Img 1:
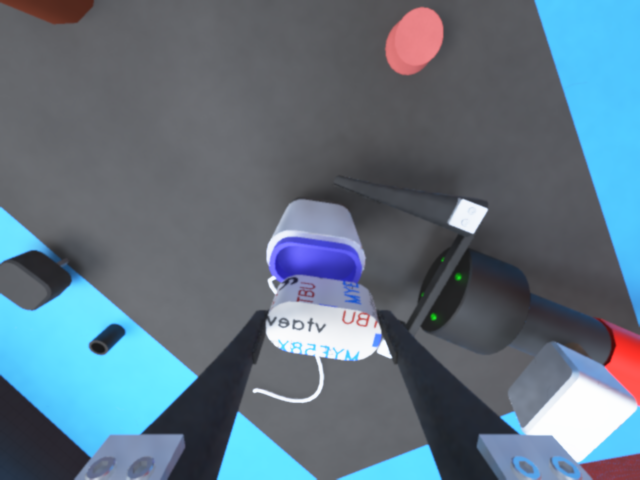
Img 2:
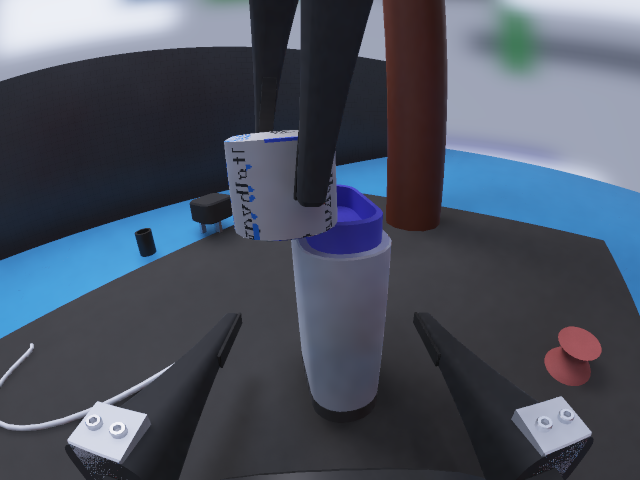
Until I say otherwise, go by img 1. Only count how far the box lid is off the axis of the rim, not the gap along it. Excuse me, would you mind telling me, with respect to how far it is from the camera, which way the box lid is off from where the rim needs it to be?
Too far from the camera
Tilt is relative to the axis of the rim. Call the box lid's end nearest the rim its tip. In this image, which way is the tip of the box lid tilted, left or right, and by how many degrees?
Right, 2 degrees
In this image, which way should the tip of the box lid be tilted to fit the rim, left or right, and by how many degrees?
Left, 2 degrees
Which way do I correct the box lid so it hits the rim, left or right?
left
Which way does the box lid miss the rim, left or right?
right
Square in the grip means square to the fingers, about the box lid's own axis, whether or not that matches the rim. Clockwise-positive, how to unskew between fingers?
-8°
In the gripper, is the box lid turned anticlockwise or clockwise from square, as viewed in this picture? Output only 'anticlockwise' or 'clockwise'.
clockwise
